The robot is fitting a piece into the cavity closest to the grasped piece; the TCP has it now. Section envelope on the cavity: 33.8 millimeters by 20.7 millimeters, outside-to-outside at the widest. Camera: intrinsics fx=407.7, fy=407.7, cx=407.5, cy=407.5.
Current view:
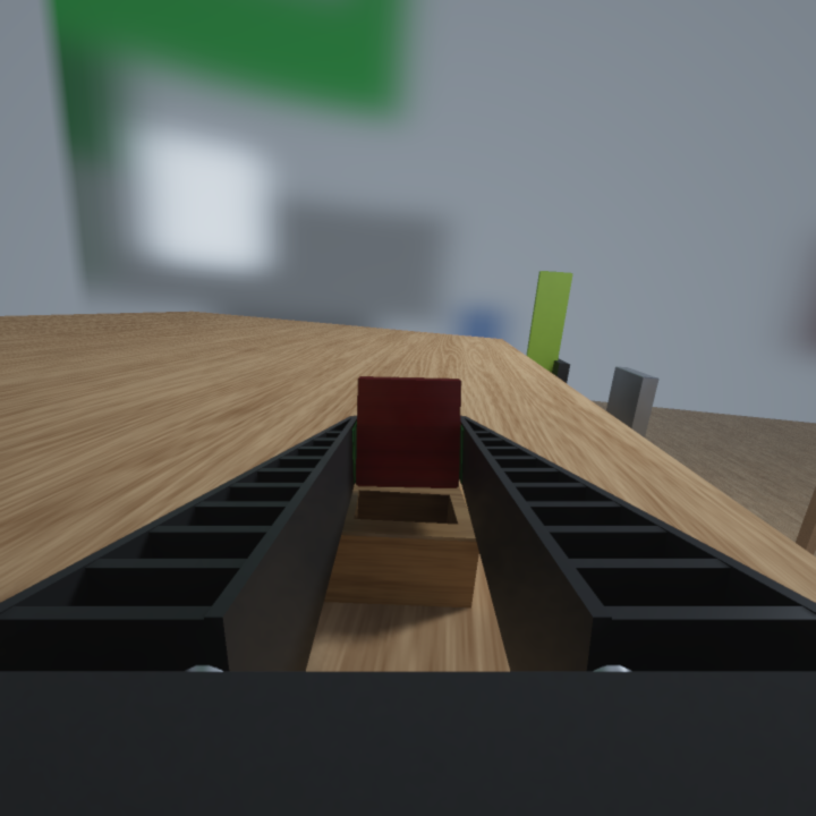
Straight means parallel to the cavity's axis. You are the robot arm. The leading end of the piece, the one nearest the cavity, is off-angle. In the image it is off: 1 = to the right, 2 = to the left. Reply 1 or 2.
1

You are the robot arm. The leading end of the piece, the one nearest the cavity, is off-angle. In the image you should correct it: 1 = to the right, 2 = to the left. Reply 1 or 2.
2

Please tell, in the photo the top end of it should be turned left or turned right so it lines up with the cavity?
right

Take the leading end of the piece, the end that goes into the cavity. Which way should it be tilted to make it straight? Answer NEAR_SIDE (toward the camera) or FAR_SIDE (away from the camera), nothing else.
FAR_SIDE

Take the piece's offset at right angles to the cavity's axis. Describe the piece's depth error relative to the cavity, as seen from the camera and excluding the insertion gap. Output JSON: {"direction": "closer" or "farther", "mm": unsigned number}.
{"direction": "farther", "mm": 2}

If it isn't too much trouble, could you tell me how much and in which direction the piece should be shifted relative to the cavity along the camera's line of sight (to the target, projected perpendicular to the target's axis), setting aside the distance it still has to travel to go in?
2 mm toward the camera

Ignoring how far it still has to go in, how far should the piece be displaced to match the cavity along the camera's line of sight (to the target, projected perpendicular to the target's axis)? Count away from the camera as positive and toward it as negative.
-2 mm
